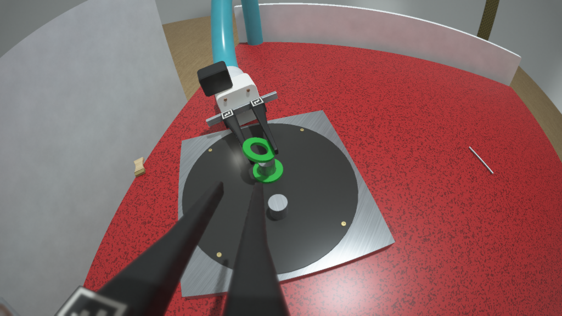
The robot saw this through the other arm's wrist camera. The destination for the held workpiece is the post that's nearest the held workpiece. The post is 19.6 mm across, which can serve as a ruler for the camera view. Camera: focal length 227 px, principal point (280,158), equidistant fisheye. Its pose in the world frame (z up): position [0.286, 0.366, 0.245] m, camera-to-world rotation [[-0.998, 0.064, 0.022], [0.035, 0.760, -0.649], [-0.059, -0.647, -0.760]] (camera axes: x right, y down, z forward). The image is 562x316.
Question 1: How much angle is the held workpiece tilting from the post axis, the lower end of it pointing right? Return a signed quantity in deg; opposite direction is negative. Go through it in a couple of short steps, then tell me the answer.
Lower end at (258,151)
10 mm back along its center line: (260,144)
If it were straight, that would be at (257,144)
The difference has a component of 3.3 px right
At about 0.93 px/mm, that's 3.3 / 0.93 = 3.5 mm
Its top leans asin(3.5 / 10) = 20° that way, so its lower end points left
Answer: -20

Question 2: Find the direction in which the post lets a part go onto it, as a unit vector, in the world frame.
[0.00, 0.00, -1.00]

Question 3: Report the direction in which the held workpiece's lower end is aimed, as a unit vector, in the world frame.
[0.34, 0.10, -0.93]

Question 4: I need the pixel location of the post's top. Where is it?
(266,160)

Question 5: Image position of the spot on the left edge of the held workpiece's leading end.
(242,149)

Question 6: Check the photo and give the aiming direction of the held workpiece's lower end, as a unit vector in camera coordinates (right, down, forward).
[-0.28, 0.70, 0.66]

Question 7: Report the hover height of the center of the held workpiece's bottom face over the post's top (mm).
16.5 mm

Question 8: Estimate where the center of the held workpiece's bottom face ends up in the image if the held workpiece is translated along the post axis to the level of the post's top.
(260,160)
